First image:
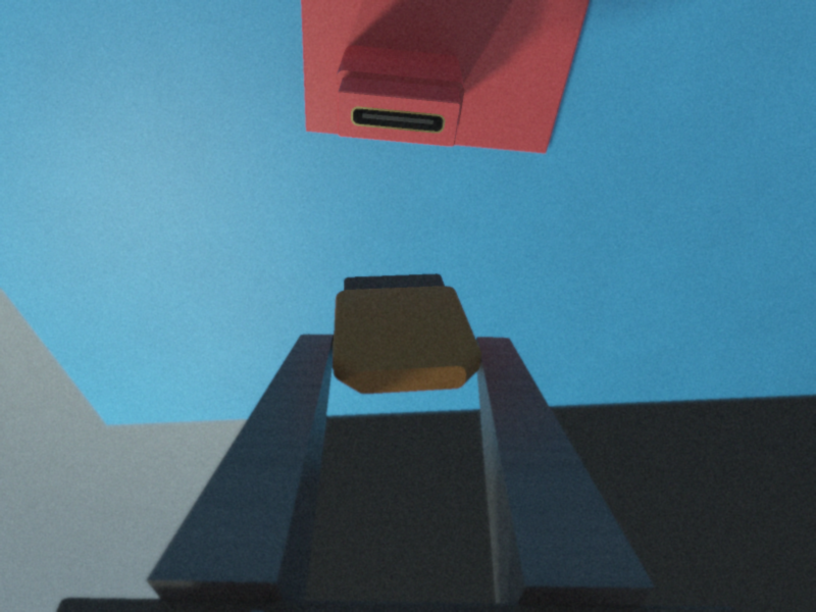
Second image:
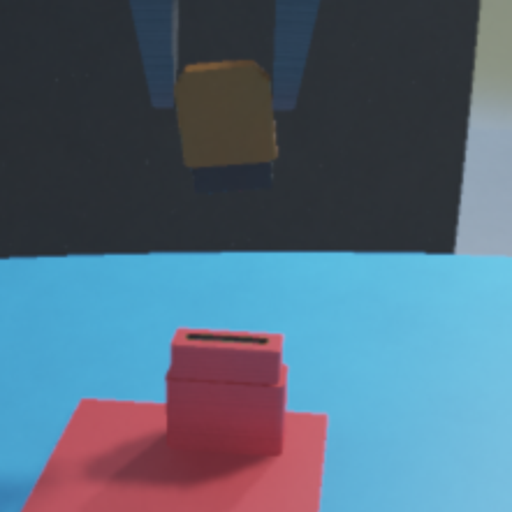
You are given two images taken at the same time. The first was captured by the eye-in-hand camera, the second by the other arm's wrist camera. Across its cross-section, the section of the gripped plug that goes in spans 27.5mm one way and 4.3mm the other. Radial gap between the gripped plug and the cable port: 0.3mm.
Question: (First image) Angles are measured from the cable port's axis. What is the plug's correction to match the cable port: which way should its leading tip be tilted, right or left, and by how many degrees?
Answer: Right, 5 degrees
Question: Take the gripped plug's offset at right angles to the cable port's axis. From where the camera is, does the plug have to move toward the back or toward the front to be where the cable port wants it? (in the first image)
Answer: front
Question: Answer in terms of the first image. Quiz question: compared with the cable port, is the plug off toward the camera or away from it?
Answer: Away from it
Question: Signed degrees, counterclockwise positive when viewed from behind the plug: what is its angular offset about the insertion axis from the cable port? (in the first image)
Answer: +4
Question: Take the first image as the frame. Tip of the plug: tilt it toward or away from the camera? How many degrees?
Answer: Toward, 14°
